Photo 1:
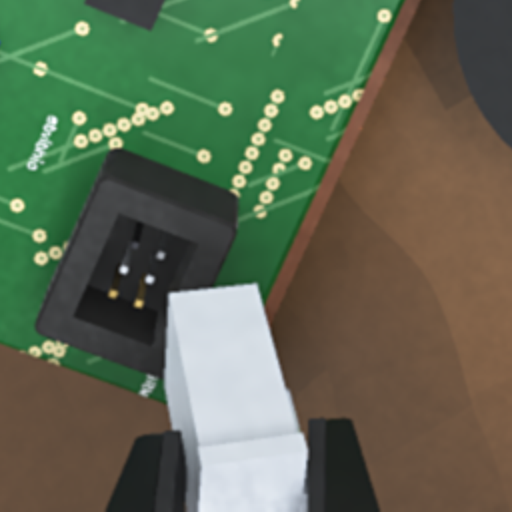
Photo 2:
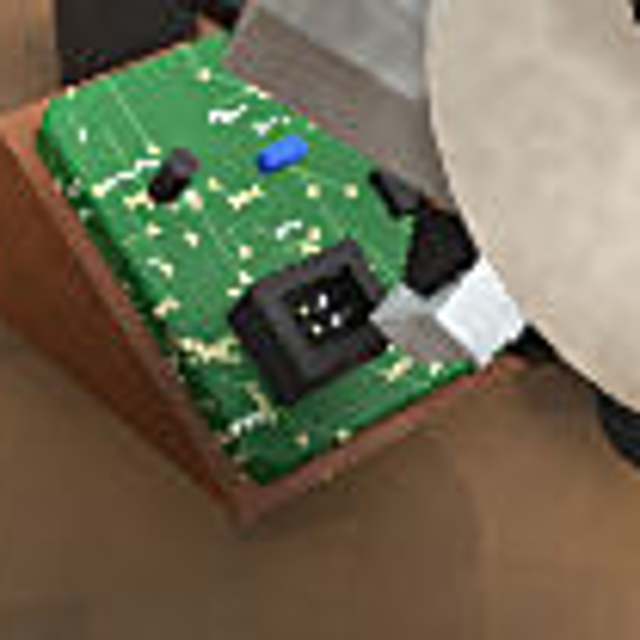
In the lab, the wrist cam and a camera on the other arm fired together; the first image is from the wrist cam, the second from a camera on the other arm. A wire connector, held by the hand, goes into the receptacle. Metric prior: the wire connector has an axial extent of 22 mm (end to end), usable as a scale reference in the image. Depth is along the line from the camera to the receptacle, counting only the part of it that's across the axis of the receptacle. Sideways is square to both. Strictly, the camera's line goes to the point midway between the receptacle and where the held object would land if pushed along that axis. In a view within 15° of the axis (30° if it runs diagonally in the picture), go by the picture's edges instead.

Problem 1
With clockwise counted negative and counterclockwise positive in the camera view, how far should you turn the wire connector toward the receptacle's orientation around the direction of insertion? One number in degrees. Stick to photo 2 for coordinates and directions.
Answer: -21°
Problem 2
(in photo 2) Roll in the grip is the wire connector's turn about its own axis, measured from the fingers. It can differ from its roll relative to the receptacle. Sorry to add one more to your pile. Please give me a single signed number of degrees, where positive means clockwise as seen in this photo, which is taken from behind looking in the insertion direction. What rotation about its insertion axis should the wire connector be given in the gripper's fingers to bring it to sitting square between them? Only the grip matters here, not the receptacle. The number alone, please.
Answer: -10
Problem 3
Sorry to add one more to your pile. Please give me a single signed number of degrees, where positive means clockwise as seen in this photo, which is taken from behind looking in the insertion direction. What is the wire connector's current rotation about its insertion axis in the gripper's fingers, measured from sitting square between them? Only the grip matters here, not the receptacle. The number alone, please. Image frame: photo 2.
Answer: 10
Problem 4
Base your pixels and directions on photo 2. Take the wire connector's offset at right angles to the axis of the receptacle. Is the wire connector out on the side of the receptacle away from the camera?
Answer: Yes
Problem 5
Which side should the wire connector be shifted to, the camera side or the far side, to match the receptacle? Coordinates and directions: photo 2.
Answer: The camera side, 1.3 mm.
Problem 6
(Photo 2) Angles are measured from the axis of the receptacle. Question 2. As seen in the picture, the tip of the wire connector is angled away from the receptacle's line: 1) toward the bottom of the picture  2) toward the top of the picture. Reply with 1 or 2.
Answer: 2
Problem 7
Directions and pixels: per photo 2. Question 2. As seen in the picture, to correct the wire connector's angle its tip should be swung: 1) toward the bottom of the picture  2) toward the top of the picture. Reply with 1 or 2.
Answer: 1
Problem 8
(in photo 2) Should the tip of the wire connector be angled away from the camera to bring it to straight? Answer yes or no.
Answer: no
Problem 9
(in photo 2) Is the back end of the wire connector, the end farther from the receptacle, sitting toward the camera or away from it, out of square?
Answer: Toward the camera
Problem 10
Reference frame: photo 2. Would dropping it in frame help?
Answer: No
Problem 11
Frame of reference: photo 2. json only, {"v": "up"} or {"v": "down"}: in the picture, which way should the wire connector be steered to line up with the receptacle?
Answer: {"v": "up"}
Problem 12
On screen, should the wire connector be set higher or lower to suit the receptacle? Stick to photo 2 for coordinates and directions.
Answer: higher
